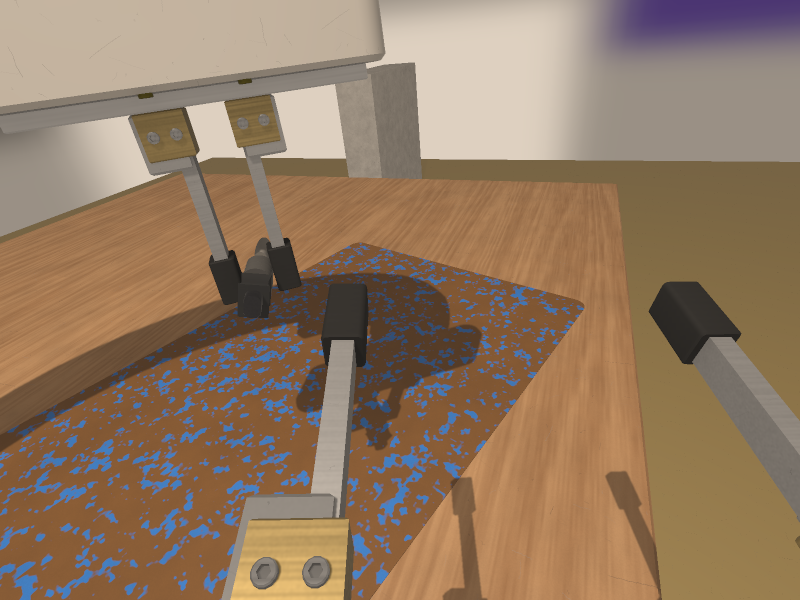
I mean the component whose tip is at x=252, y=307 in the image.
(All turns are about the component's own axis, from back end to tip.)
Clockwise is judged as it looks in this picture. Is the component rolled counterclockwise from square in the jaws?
no
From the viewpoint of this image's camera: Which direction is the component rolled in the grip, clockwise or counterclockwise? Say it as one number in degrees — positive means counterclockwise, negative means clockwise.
-17
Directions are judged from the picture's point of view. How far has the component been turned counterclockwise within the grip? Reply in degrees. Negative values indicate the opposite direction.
-17
